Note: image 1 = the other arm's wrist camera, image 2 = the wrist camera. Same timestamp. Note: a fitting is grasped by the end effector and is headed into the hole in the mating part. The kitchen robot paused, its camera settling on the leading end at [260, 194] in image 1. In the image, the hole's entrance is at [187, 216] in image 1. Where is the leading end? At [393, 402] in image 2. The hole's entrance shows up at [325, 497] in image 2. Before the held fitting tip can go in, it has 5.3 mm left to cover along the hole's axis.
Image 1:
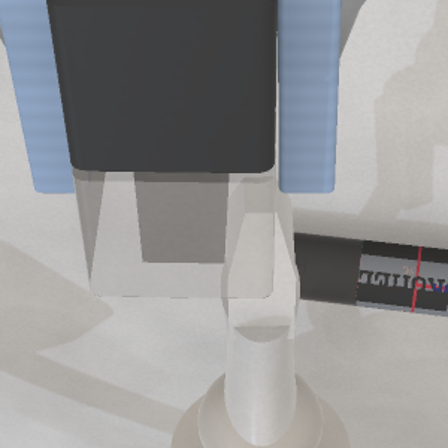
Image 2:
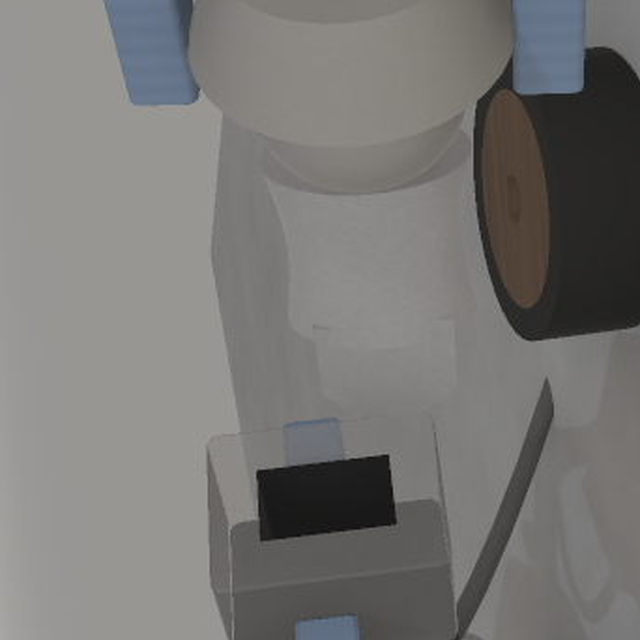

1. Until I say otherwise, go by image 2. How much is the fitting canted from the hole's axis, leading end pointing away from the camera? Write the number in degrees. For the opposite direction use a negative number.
0
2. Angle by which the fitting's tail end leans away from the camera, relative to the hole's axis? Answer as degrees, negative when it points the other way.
0
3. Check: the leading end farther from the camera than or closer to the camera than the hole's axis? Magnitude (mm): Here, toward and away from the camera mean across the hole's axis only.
9 mm farther
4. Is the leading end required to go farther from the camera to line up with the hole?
No
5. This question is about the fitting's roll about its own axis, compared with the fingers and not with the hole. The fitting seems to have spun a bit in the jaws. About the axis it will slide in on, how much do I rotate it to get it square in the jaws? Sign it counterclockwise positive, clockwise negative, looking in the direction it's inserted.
-4°
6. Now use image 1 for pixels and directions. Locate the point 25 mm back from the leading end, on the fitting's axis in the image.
[260, 311]
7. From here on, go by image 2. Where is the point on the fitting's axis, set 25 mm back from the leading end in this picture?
[379, 275]
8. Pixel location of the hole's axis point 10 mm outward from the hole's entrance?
[317, 452]
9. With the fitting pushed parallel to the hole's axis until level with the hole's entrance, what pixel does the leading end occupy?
[396, 426]
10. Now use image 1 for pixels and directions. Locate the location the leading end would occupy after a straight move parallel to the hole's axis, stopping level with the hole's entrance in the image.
[260, 166]
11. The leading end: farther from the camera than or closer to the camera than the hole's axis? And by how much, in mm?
9 mm farther
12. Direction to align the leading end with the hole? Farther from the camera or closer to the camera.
Closer
